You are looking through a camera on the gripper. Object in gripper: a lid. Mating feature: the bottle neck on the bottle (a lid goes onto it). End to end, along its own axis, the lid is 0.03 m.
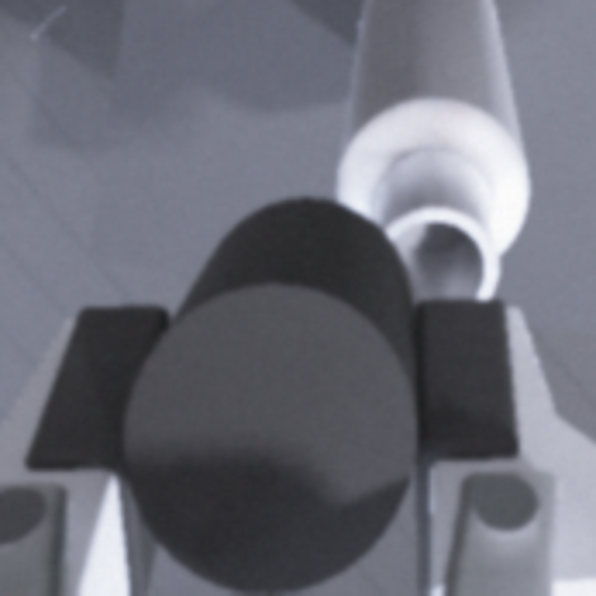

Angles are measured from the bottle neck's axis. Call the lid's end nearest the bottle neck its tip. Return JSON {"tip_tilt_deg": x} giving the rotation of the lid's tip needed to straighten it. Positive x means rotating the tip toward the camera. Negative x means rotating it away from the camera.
{"tip_tilt_deg": 14}

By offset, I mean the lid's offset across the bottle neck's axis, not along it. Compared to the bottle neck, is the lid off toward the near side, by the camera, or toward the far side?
Toward the near side, 8.2 mm.

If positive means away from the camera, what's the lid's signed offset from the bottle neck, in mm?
-8.2 mm

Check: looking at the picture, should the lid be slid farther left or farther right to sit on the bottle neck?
Farther right

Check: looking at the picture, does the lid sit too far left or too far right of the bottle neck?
Too far left

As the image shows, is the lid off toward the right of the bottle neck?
No
